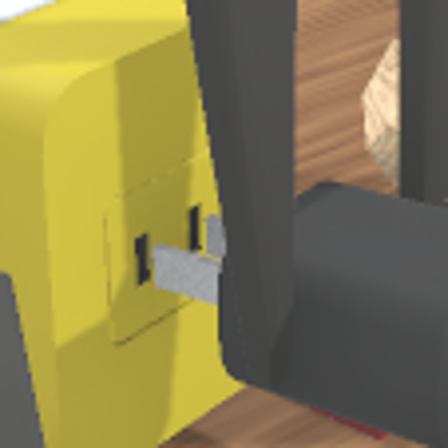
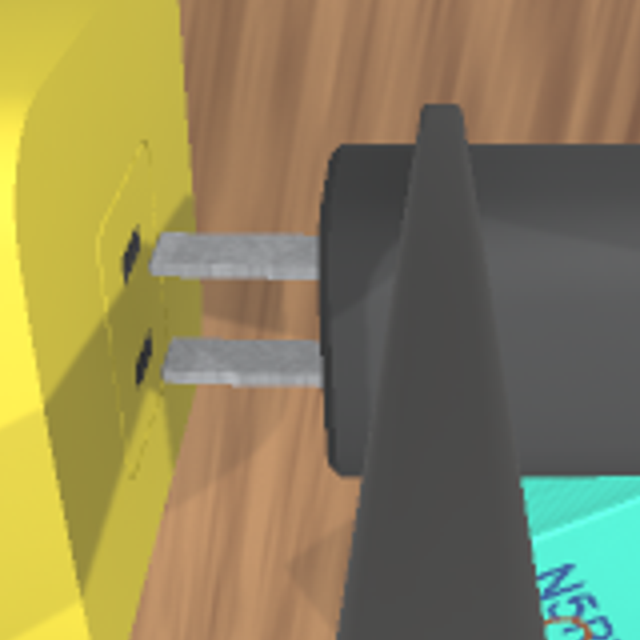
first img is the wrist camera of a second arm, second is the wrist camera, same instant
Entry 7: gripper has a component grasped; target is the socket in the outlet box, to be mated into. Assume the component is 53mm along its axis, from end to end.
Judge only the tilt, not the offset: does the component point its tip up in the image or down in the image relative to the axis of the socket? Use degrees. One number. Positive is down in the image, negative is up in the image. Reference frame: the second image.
0
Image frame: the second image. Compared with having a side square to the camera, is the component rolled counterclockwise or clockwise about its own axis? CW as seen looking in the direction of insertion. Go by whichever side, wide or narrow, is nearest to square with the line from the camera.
counterclockwise
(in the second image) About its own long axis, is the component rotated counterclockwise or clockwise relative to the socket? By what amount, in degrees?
0 degrees
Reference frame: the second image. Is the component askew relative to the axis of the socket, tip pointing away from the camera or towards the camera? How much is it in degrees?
0 degrees
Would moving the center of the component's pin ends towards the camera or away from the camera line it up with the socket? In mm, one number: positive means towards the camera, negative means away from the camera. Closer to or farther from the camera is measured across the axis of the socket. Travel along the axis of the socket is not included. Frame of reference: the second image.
0.1
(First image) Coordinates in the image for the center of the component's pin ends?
(181, 248)
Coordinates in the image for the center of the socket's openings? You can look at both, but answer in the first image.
(169, 244)
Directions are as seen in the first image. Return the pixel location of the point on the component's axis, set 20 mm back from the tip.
(295, 282)
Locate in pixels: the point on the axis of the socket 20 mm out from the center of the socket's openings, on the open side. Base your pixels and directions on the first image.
(281, 277)
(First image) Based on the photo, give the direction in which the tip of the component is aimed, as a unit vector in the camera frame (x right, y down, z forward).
[-0.73, -0.22, 0.65]
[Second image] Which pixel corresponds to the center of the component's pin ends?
(159, 308)
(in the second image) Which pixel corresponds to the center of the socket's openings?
(137, 307)
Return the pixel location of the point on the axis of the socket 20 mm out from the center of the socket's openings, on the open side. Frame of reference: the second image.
(332, 312)
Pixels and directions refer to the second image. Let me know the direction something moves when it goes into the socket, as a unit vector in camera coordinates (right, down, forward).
[-1.00, 0.00, 0.00]
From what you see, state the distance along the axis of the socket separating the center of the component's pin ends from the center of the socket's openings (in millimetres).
2.3
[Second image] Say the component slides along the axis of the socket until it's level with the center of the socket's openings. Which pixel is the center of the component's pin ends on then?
(137, 307)
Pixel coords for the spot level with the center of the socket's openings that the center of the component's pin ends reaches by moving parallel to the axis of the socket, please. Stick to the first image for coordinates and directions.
(169, 245)
